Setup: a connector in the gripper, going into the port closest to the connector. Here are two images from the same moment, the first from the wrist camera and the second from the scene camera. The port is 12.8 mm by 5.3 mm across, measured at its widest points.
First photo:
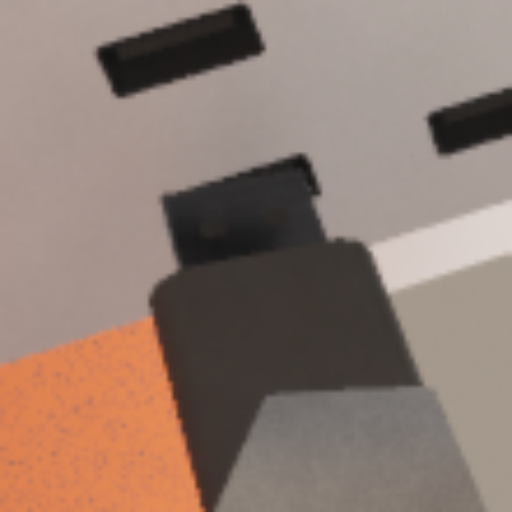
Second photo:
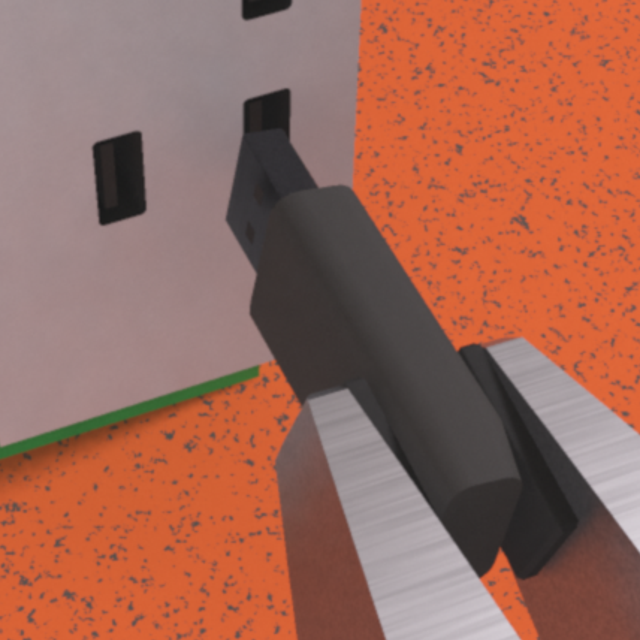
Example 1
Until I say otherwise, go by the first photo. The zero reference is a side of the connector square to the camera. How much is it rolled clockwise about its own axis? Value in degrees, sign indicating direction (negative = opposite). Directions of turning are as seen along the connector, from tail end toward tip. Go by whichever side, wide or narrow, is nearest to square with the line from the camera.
6

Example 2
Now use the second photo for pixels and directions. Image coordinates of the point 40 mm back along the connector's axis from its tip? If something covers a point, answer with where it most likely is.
[422, 456]

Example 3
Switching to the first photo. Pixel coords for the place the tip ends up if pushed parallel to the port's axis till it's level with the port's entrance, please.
[227, 171]

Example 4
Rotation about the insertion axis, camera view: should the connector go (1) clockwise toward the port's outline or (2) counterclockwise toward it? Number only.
2

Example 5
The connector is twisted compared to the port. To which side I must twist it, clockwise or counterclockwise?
Counterclockwise

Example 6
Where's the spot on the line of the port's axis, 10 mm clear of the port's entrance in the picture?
[263, 270]

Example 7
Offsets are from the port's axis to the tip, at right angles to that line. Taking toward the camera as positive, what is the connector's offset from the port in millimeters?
3 mm

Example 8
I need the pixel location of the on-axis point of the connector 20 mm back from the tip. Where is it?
[286, 360]

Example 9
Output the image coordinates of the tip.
[234, 199]

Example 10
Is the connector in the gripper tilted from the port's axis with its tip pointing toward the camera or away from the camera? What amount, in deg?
toward, 1°

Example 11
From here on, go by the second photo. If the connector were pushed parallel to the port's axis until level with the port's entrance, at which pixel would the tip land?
[238, 148]

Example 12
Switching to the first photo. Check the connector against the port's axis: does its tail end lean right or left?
right

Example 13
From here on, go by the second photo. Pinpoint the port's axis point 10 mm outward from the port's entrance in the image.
[303, 203]

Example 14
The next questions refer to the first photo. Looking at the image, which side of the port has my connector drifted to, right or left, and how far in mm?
Left, 1 mm

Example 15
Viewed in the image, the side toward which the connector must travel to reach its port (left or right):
Right

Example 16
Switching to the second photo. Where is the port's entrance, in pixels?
[266, 136]

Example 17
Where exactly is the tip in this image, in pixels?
[252, 173]

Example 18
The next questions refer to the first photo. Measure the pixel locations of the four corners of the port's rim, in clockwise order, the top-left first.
[164, 196], [305, 151], [323, 195], [185, 239]

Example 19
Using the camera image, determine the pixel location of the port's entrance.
[245, 196]

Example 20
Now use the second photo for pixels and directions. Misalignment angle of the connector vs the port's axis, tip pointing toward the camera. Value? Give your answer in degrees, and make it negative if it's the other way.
-2

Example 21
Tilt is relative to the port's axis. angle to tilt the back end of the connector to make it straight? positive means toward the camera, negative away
-2°
